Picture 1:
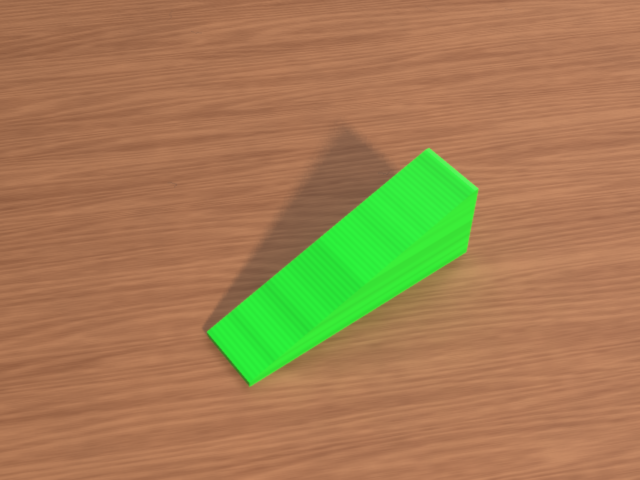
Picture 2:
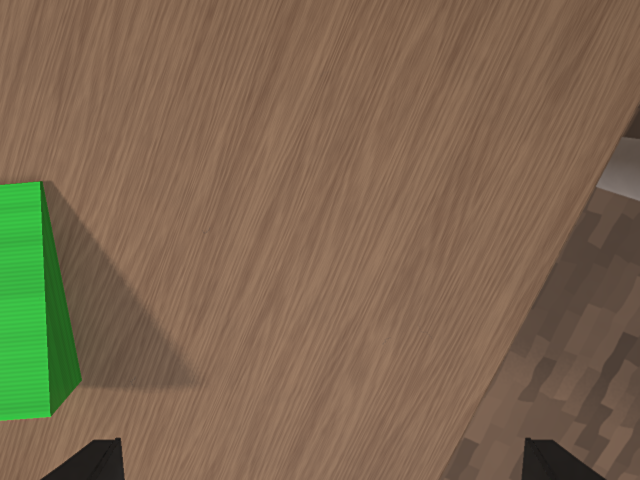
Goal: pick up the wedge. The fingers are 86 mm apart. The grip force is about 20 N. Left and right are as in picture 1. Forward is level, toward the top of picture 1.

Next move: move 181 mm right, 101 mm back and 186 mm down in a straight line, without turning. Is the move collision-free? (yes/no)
yes
